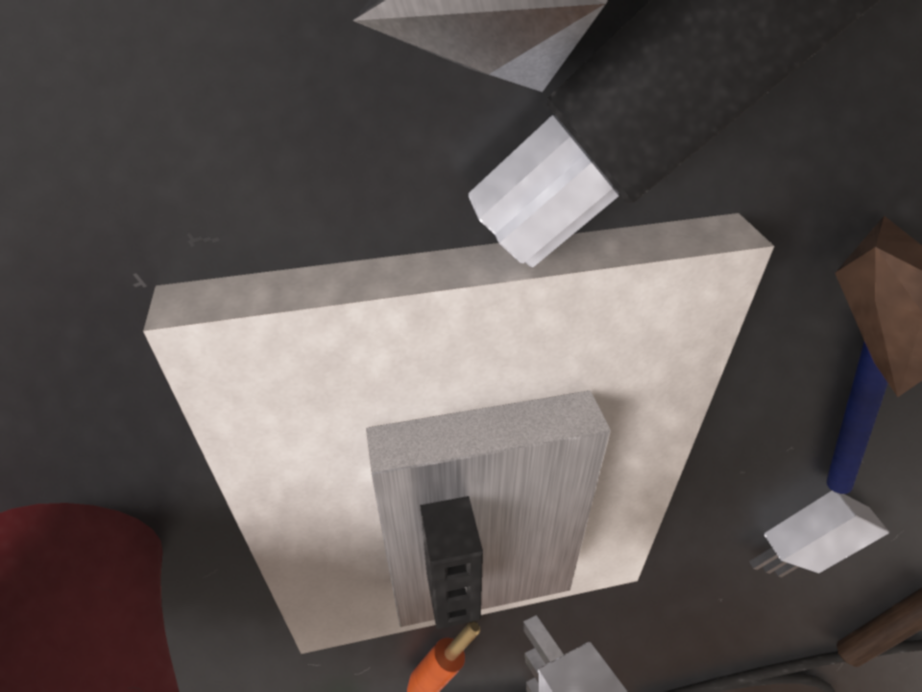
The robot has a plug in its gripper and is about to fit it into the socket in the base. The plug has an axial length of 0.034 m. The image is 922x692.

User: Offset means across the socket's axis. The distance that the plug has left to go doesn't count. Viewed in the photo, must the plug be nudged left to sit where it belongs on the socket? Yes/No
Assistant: Yes
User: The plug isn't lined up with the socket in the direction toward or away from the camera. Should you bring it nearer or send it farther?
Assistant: Nearer
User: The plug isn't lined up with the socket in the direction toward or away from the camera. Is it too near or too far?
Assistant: Too far
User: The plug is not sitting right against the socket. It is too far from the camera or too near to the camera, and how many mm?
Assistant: Too far from the camera, by 10.1 mm.
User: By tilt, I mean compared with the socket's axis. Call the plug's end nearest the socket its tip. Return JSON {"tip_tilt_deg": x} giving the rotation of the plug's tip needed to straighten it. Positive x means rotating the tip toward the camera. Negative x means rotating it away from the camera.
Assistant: {"tip_tilt_deg": 13}
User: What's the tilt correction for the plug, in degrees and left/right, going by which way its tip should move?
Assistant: 16° right
